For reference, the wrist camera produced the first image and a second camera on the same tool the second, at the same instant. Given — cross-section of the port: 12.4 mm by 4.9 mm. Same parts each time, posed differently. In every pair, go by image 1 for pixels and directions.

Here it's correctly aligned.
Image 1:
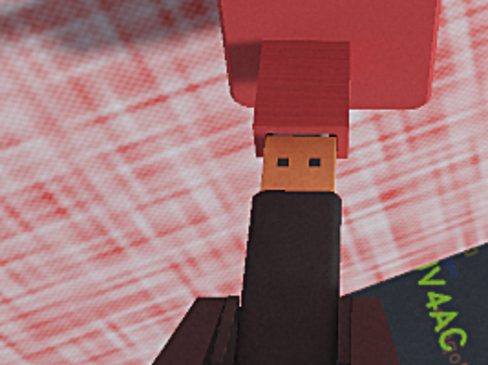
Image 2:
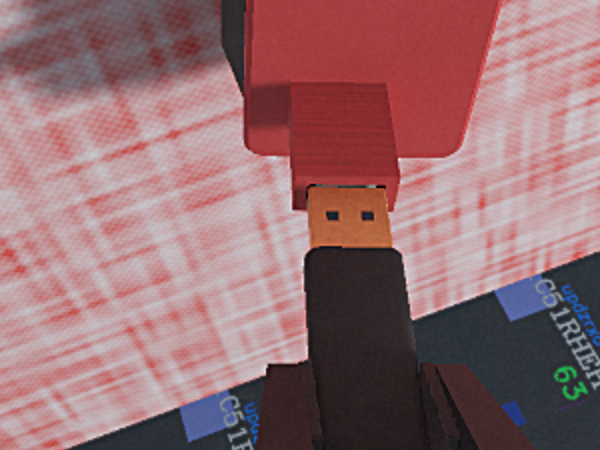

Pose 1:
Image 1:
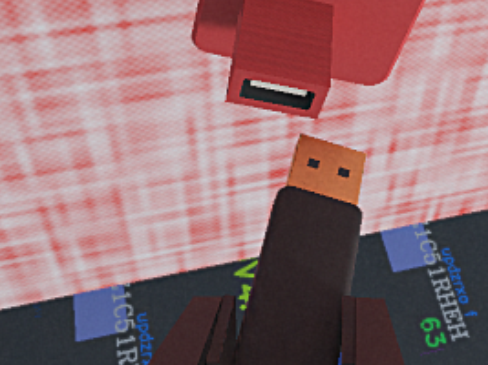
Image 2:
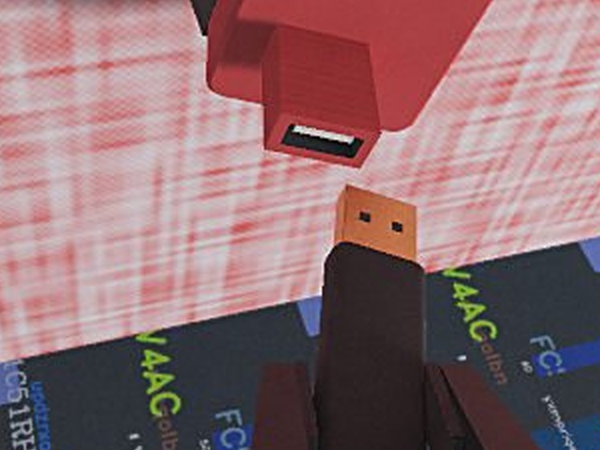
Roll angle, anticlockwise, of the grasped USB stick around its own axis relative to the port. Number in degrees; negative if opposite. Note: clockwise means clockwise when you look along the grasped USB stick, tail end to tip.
-0.1

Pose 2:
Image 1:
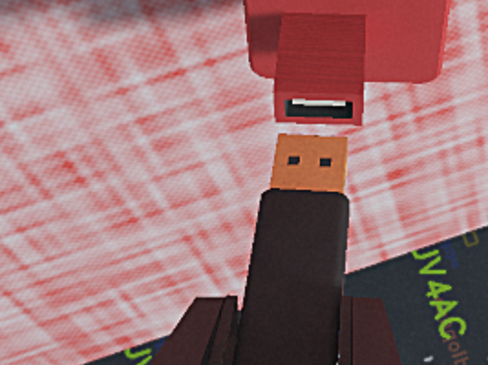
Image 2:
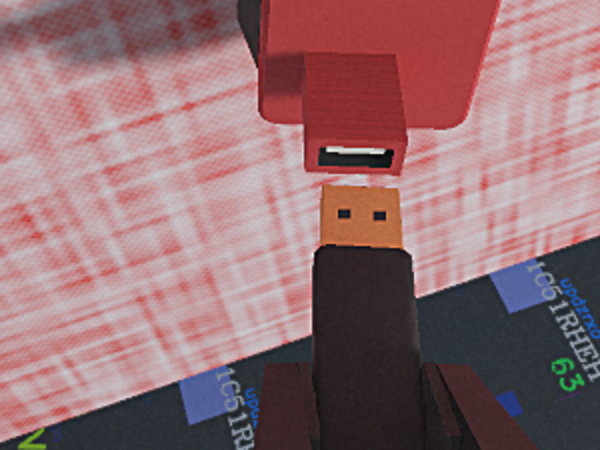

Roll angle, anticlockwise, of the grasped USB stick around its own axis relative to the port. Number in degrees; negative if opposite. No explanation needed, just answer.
0.6

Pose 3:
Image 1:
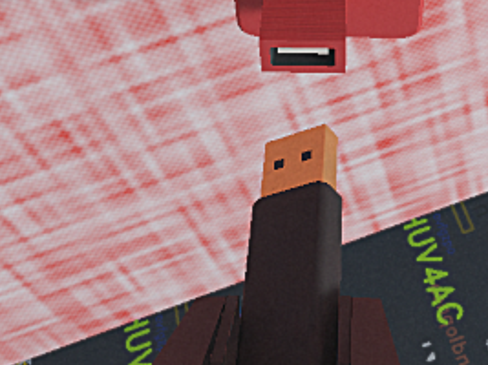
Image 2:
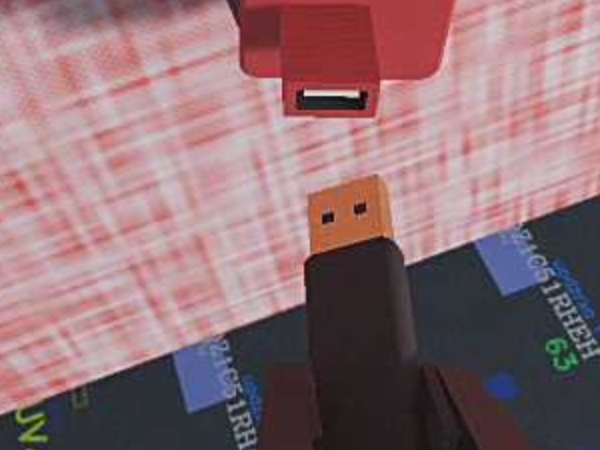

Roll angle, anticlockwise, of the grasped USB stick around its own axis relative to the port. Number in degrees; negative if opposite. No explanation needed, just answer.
28.9

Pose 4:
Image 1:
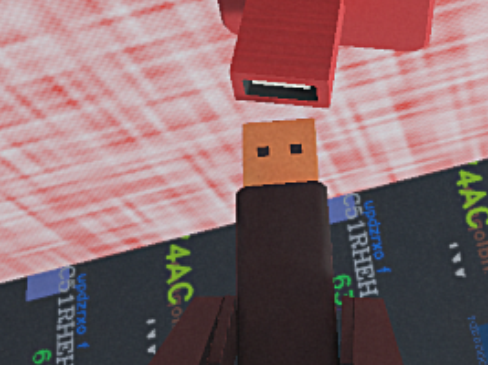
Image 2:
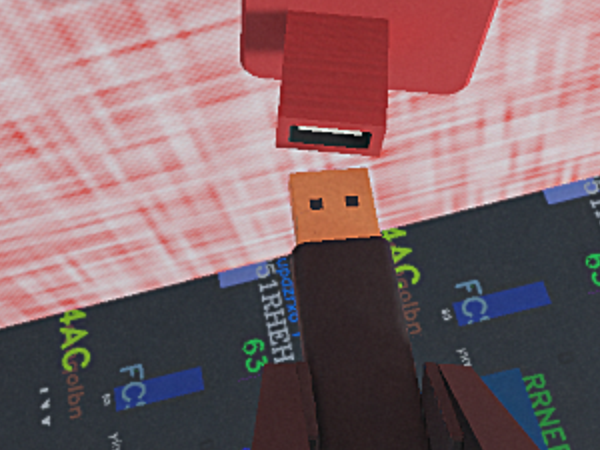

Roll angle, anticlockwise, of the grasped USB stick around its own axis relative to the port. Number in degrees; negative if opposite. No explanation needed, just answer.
0.0
